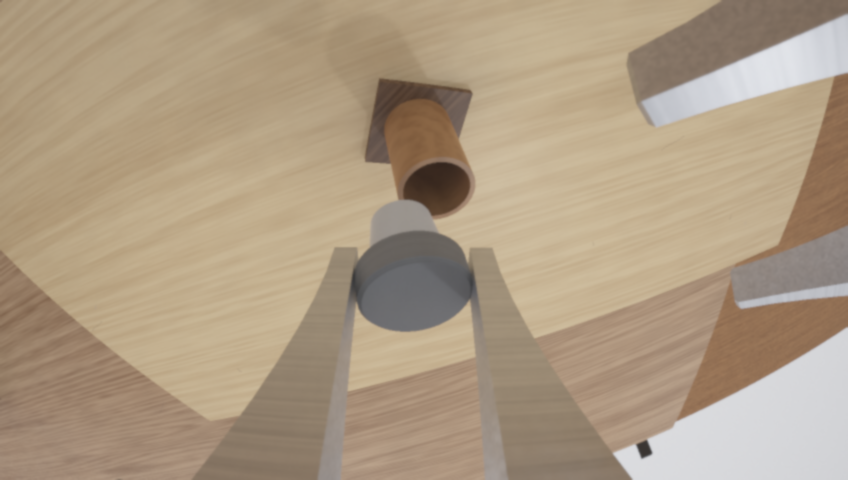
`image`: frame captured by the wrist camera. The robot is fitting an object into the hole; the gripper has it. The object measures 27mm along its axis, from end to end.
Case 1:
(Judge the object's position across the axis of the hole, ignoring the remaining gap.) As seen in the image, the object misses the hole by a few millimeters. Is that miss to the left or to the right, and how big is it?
To the left, 12.5 mm
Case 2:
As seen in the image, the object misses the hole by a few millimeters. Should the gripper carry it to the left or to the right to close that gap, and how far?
To the right, 12.5 mm
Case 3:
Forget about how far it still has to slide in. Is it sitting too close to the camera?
Yes
